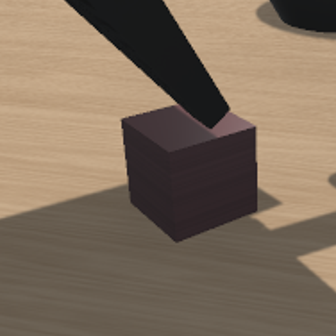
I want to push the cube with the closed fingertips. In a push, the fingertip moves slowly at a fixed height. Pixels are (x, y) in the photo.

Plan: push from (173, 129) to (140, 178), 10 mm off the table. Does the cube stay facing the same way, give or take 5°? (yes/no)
no

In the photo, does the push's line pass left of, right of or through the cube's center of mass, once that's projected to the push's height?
Left of it

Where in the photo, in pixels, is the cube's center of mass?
(190, 166)

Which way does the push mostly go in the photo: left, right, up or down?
down
